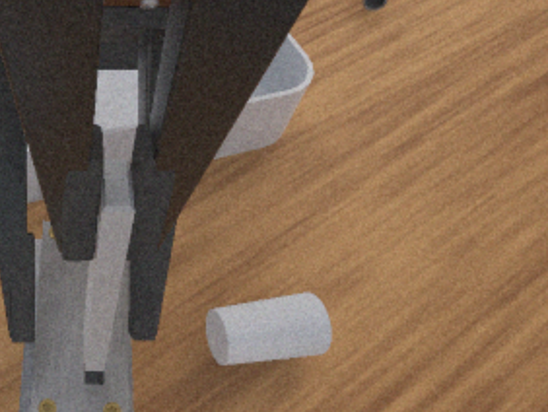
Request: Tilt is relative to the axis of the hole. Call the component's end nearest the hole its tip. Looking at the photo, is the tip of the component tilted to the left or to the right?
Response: To the right.
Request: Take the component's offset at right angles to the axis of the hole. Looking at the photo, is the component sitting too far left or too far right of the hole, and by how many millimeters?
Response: Too far left, 1.5 mm
